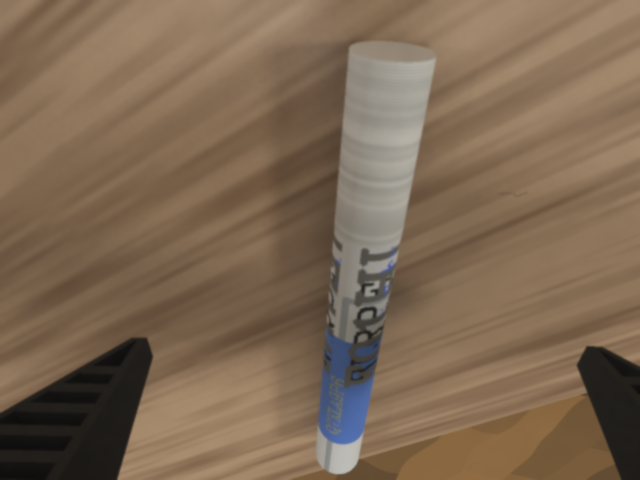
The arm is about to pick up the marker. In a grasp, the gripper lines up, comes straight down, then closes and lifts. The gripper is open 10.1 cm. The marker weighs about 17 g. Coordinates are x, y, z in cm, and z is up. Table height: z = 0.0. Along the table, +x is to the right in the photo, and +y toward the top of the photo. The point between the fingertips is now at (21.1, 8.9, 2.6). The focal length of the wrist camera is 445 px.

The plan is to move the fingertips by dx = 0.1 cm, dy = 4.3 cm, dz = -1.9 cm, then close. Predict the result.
It's held firmly, and lifts cleanly.

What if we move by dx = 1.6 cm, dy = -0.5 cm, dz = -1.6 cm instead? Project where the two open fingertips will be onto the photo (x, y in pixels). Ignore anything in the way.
(232, 313) and (607, 320)

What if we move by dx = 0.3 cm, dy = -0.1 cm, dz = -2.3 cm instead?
(188, 287) and (551, 294)
